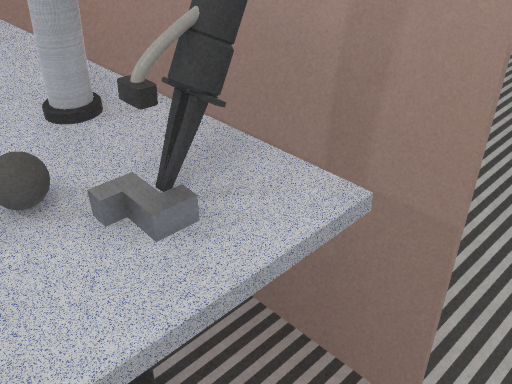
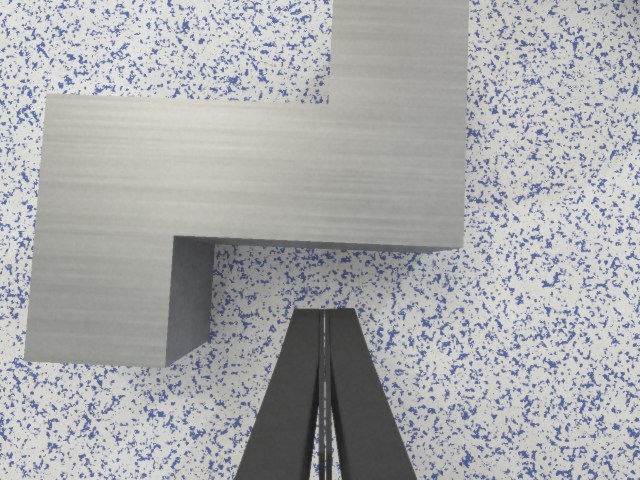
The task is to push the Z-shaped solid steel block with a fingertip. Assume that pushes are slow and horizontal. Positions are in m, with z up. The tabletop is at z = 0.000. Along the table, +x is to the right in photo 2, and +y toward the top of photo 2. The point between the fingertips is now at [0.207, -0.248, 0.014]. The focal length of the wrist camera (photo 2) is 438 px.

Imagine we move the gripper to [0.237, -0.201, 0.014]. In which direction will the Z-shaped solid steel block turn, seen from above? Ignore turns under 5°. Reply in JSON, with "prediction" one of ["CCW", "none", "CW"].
{"prediction": "CCW"}

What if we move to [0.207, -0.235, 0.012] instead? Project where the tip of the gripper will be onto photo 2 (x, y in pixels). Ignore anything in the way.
[324, 275]
